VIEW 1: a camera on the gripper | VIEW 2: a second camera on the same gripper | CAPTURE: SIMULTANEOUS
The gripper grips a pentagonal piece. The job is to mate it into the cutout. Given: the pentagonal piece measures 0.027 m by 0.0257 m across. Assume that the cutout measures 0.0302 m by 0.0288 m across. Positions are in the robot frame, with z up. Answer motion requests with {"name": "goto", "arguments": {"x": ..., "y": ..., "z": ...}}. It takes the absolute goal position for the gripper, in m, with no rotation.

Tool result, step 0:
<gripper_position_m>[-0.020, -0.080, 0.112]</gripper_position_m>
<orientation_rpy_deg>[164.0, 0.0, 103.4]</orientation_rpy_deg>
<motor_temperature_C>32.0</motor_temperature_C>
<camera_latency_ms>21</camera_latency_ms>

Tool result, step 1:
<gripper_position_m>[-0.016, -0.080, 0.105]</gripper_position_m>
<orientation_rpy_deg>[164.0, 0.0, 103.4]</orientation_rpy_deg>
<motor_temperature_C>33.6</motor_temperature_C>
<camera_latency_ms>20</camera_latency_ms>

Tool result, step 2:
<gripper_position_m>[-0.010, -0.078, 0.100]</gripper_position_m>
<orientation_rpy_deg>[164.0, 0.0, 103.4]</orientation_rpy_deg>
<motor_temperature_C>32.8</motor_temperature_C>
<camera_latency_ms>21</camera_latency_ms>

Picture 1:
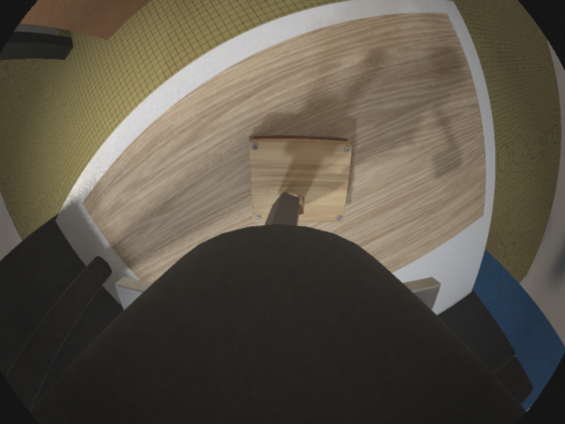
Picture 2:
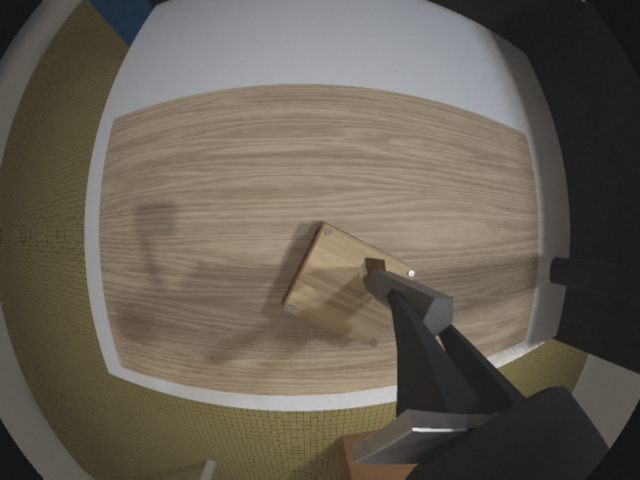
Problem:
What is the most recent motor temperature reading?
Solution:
32.8 C
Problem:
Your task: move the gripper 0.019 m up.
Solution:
{"name": "goto", "arguments": {"x": -0.010, "y": -0.078, "z": 0.119}}
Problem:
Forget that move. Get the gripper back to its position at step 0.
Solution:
{"name": "goto", "arguments": {"x": -0.020, "y": -0.080, "z": 0.112}}
